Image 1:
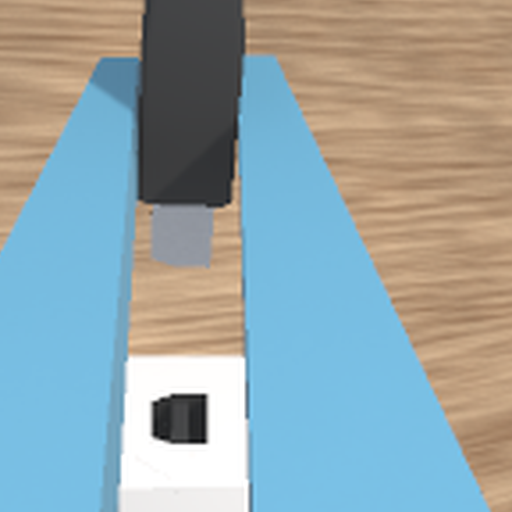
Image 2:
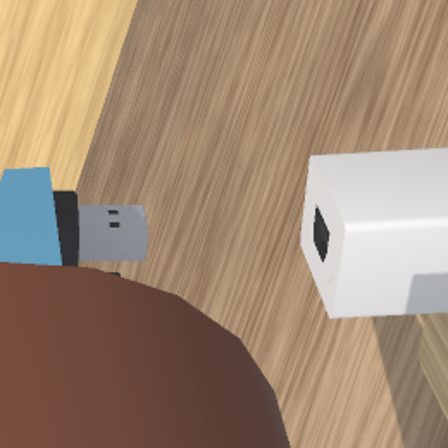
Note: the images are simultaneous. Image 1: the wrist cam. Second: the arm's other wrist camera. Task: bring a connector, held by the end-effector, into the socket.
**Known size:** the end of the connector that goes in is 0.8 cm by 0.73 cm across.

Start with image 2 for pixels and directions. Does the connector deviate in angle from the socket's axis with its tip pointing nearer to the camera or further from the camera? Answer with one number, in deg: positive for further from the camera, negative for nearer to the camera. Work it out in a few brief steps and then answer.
If it were straight, the connector would be seen about 86° from end-on
It's seen about 83° from end-on
Its rear end leans 86 - 83 = 3° nearer to the camera, so its tip points further from the camera
Answer: 3
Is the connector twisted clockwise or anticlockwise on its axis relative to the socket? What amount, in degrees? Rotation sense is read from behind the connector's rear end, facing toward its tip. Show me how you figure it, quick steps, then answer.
Across its tip, its midline runs from [143, 251] to [146, 218]
Matched to the socket, that would run from [143, 251] to [146, 218]
So it's rolled about 0°
Answer: 0°
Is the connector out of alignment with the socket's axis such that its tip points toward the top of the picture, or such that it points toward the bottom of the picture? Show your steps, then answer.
Tip at [145, 235]
10 mm back along its center line: [88, 235]
If it were straight, that would be at [88, 238]
The difference has a component of 3.2 px toward the top of the picture
At about 5.68 px/mm, that's 3.2 / 5.68 = 0.6 mm
Its rear end leans asin(0.6 / 10) = 3° that way, so its tip points toward the bottom of the picture
Answer: down
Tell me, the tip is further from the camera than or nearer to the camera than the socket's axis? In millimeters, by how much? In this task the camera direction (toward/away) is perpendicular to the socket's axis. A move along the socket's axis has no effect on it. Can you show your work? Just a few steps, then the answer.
Image 2: tip at [145, 235], socket at [320, 235]
Image 1: tip at [180, 244], socket at [179, 418]
Let g be the gap along the axis, d the offset away from image 2's camera, and s the offset downward in image 2
s ≈ -1.8 mm
In image 2 it looks 29.5 mm out along the axis: 0.96 g + 0.26 d = 29.5
In image 1 it looks 1.1 mm across the axis (right is positive): -0.59 d - 0.81 s = 1.1
Solving: g = 30.6 mm, d = 0.6 mm
Answer: further, 0.6 mm
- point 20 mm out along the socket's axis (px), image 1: [175, 314]
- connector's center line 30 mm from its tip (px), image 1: [191, 46]
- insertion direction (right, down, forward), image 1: [0.01, 0.84, 0.55]
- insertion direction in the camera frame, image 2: [1.00, -0.06, -0.03]
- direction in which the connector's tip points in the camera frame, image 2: [1.00, 0.00, 0.01]
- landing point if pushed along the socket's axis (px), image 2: [318, 225]
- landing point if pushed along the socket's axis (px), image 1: [186, 408]
